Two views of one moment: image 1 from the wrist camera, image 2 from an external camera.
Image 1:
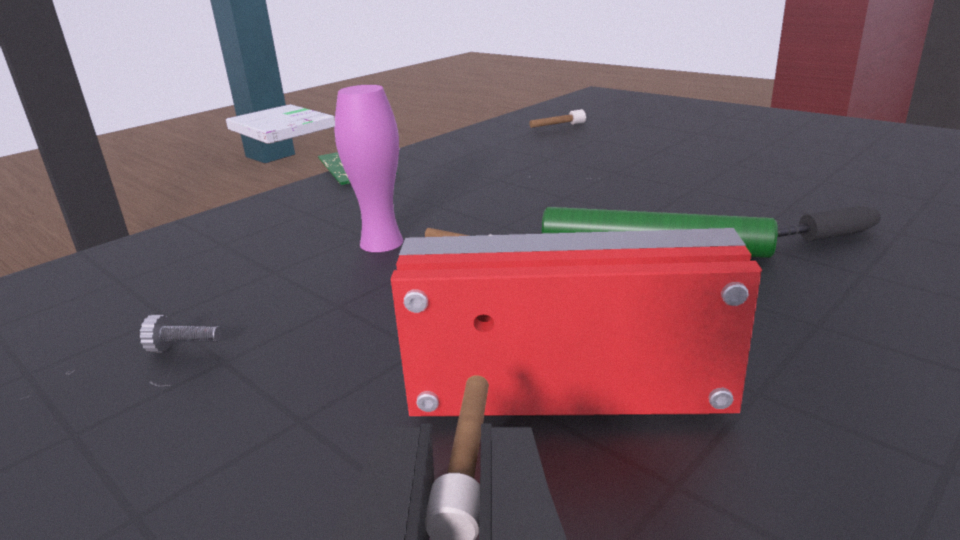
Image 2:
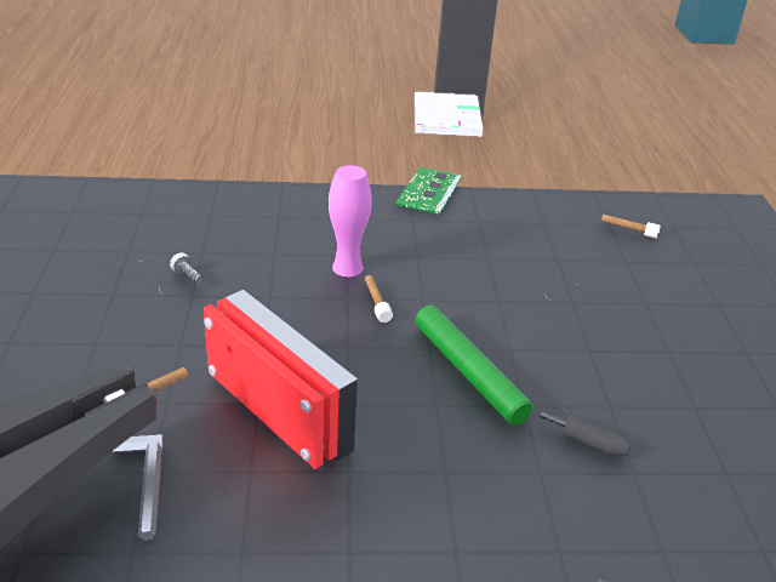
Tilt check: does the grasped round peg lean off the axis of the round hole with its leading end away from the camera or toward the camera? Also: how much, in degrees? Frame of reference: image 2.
2.3° toward

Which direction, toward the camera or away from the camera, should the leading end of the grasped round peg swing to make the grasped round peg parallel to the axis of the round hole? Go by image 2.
away

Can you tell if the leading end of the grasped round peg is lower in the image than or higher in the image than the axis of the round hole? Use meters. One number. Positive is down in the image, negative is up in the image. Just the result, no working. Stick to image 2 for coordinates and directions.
0.0000

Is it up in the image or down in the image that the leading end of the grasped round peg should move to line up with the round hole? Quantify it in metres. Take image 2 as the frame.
0.0000 m

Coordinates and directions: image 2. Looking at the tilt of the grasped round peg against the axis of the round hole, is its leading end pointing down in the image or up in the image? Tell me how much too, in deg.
1.9° down

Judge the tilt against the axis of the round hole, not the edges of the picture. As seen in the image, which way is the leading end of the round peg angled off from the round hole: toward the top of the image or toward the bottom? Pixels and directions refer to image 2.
bottom
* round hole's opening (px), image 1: (483, 323)
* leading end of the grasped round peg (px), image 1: (477, 384)
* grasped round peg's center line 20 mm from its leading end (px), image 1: (464, 453)
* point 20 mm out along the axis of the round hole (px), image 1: (478, 373)
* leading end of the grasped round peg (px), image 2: (185, 372)
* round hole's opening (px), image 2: (230, 350)
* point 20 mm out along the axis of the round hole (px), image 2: (193, 368)
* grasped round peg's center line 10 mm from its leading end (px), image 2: (165, 381)
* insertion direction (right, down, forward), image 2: [0.73, -0.37, 0.58]
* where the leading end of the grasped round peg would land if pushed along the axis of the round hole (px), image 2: (229, 350)
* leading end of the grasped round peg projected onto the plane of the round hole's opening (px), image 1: (483, 323)
